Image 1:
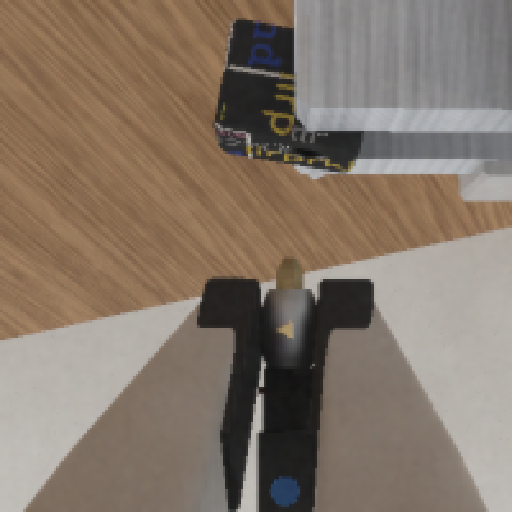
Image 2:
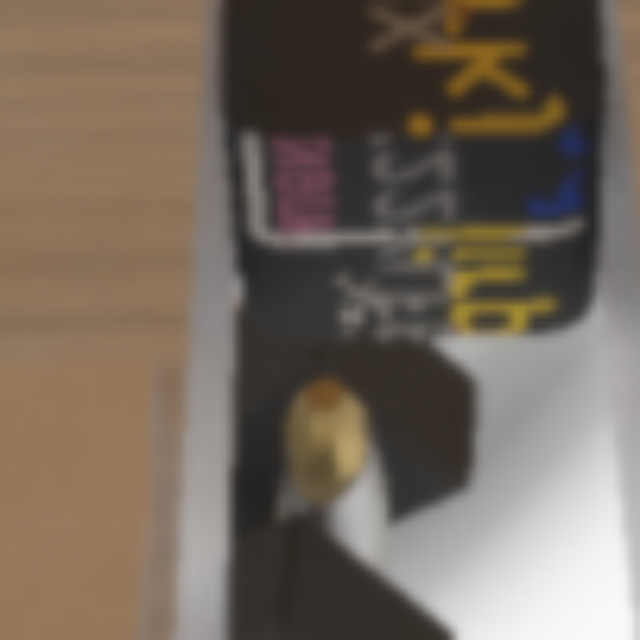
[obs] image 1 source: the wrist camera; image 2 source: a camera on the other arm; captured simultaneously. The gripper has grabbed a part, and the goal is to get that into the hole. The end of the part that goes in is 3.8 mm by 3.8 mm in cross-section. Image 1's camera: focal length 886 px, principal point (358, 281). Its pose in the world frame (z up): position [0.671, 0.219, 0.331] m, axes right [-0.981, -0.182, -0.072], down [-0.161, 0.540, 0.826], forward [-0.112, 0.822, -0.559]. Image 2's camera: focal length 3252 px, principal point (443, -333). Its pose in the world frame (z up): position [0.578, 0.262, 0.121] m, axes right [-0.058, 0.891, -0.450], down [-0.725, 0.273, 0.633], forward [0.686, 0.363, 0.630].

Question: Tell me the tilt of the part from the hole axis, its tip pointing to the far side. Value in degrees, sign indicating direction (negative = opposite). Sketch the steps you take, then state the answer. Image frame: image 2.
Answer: Tip at (325, 396)
10 mm back along its center line: (332, 516)
If it were straight, that would be at (331, 493)
The difference has a component of 24.5 px to the near side
At about 16.66 px/mm, that's 24.5 / 16.66 = 1.5 mm
Its tail end leans asin(1.5 / 10) = 9° that way, so its tip points to the far side
So: +9
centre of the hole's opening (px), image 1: (306, 153)
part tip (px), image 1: (290, 258)
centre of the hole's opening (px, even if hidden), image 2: (393, 204)
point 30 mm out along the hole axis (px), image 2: (404, 514)
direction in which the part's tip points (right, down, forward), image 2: [-0.02, -0.79, -0.62]
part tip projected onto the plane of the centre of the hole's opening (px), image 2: (312, 206)
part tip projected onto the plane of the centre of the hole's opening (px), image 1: (308, 147)
